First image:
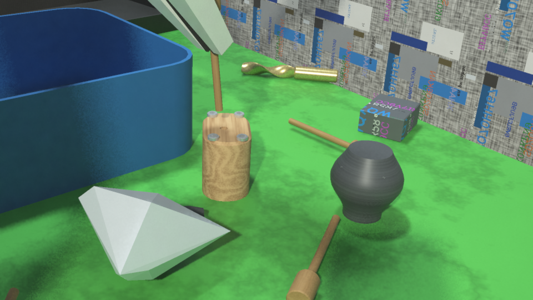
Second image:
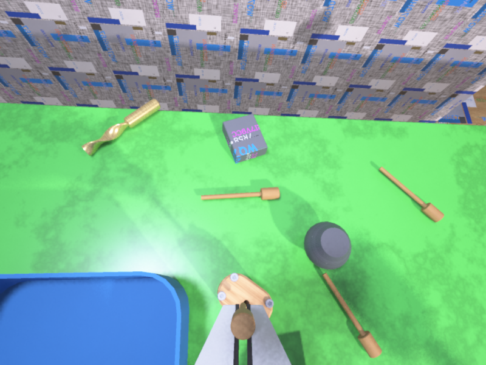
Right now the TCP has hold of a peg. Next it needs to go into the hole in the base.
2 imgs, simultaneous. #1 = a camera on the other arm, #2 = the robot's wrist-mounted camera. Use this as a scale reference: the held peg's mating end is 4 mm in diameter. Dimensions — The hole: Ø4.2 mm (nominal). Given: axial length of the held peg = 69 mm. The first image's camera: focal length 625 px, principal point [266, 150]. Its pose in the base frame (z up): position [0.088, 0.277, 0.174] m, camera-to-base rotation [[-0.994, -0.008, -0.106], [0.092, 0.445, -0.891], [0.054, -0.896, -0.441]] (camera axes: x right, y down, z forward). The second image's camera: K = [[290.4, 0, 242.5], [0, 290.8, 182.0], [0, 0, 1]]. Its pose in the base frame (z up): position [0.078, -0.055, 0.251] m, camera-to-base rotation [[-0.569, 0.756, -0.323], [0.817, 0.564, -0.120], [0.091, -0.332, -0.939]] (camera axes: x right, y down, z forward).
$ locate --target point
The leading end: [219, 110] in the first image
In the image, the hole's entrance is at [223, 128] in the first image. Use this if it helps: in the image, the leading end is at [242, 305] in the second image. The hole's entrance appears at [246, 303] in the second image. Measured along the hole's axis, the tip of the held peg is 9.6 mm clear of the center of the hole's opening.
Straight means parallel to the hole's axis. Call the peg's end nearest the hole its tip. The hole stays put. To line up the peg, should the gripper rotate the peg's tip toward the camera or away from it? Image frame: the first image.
Rotate the tip 2° away from the camera.
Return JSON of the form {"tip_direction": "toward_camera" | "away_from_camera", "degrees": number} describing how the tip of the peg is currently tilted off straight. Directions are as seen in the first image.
{"tip_direction": "toward_camera", "degrees": 2}
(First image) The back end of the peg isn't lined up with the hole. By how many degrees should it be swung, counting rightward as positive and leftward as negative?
+6°
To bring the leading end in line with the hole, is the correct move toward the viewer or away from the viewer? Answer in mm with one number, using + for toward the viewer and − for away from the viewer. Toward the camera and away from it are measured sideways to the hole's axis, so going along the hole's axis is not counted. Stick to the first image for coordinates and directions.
2
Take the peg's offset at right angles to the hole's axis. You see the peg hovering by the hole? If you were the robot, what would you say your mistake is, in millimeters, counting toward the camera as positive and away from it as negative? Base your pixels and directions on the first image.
-2 mm
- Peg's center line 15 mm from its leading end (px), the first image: [216, 83]
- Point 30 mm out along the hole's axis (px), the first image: [225, 75]
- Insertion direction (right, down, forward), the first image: [-0.05, 0.90, 0.44]
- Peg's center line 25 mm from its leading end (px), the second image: [242, 311]
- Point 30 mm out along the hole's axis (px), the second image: [251, 306]
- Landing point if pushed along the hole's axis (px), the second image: [241, 304]
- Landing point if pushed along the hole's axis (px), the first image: [218, 126]
